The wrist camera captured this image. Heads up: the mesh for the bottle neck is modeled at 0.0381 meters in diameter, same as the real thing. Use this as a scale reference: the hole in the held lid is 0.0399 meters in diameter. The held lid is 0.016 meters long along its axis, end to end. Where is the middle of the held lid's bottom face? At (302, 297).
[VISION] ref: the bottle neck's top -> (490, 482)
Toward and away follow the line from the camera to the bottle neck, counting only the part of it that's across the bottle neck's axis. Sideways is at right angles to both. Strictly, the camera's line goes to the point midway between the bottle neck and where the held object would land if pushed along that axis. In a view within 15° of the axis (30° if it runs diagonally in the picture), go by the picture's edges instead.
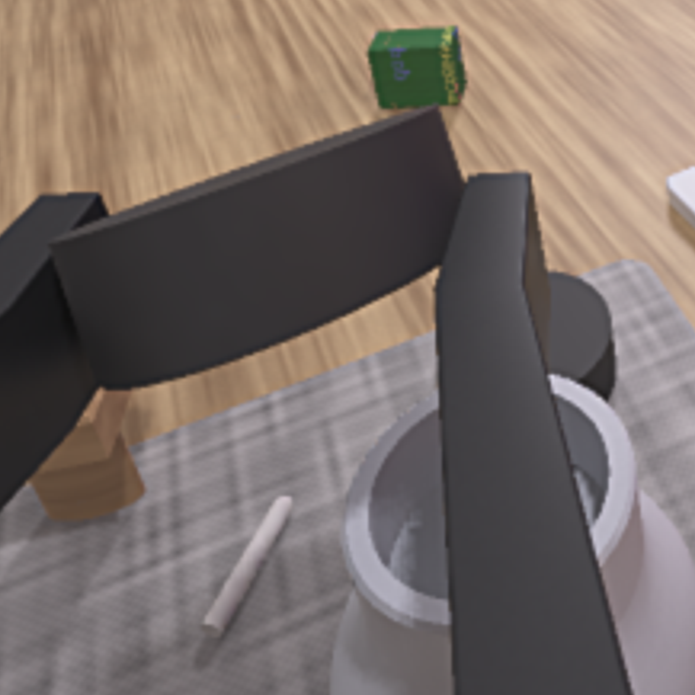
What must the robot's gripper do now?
Tilt the held lid's rear end 4.1 degrees right and 30.1 degrees towards the camera, pivoting on its bottom. Move the held lid 16.0 mm right and 9.7 mm towards the camera. Then guide it straight on.
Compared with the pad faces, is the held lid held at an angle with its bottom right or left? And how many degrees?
Right, 15.5 degrees
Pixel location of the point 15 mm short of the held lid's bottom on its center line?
(261, 178)
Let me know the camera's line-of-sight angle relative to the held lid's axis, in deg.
80.9 degrees
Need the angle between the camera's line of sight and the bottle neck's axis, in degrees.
38.8 degrees
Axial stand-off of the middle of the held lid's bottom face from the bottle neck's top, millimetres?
31.1 mm
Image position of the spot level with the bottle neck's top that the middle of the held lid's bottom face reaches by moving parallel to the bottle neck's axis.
(354, 472)
